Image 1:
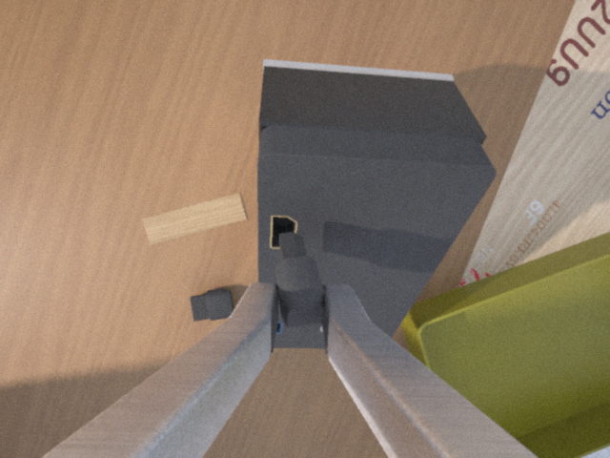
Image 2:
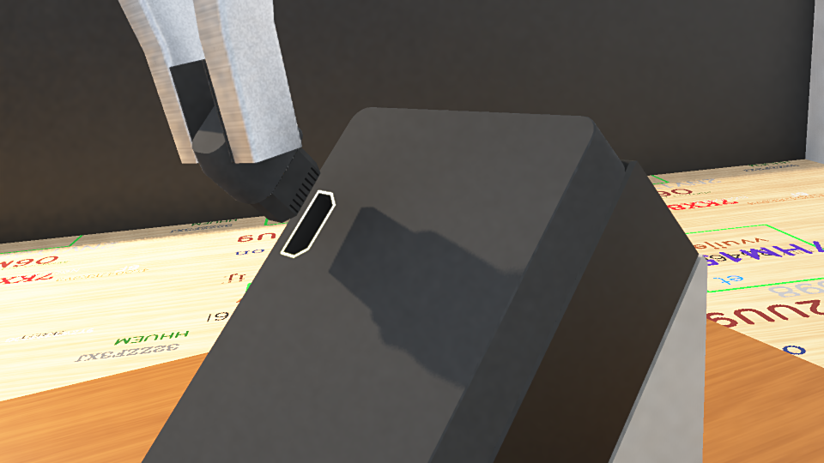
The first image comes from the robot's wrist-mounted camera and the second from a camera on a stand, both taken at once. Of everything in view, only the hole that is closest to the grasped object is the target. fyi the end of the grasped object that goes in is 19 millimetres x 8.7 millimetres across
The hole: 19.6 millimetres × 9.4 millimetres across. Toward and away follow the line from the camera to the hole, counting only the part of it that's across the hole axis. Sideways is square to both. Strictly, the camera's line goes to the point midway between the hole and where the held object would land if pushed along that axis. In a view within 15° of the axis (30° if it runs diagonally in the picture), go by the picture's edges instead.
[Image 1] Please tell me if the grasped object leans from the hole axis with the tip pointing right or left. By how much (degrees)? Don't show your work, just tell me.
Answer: 8° left
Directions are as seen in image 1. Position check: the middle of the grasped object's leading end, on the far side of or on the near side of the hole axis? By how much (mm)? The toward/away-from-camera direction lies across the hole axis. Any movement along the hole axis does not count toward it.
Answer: 3.6 mm to the near side
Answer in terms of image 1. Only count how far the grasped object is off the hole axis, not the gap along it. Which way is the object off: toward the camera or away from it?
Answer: Toward the camera, 3.6 mm.
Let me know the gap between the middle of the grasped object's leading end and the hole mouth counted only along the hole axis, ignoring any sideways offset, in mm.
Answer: 10.5
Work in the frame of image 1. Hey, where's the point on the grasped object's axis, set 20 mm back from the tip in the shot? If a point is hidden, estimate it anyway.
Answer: (299, 292)
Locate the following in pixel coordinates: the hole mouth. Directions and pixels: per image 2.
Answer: (310, 224)
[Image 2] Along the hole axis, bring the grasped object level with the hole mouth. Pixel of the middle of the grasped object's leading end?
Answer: (323, 214)
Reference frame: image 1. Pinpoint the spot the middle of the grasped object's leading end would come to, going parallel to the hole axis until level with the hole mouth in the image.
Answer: (290, 227)
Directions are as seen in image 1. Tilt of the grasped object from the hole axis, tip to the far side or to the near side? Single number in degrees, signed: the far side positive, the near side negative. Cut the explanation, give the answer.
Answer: 1
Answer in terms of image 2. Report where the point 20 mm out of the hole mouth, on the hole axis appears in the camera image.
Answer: (258, 183)
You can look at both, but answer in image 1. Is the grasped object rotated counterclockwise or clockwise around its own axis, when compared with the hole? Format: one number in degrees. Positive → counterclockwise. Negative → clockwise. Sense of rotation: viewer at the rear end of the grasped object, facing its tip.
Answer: 4
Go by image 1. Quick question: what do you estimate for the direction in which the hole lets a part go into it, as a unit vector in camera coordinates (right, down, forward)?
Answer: [-0.03, -0.76, 0.65]
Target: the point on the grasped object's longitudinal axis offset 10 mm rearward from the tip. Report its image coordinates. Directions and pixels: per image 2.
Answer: (275, 170)
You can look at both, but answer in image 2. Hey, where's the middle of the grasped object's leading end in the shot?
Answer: (297, 192)
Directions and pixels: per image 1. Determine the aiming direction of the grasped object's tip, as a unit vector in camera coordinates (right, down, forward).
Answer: [-0.17, -0.74, 0.65]
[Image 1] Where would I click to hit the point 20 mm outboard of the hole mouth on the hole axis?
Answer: (282, 273)
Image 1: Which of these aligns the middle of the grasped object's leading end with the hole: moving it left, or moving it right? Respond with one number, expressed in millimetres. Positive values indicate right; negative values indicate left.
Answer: -3.0
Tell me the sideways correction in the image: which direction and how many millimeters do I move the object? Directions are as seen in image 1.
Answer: Left, 3.0 mm
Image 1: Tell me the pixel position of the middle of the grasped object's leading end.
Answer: (291, 248)
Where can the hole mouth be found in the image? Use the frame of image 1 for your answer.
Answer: (283, 233)
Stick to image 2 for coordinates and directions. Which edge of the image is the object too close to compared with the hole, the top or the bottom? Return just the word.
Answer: top
